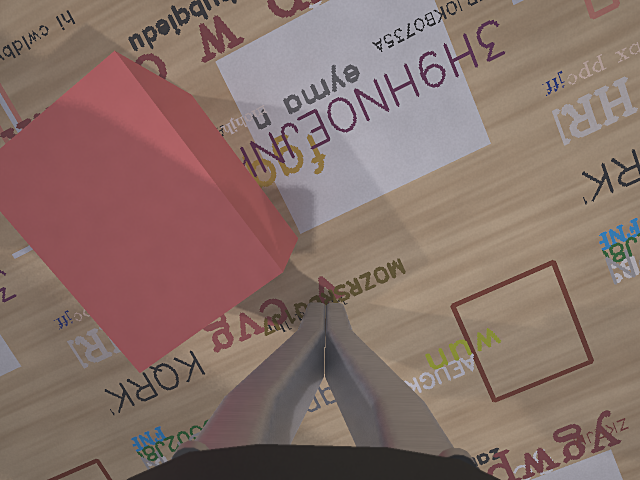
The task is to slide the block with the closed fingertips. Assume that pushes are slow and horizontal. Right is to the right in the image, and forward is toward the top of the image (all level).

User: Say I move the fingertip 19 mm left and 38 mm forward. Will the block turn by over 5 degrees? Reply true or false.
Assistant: true

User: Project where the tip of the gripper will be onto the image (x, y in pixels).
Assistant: [275, 228]

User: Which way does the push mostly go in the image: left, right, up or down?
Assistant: up

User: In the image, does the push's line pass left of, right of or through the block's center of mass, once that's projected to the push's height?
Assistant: Right of it
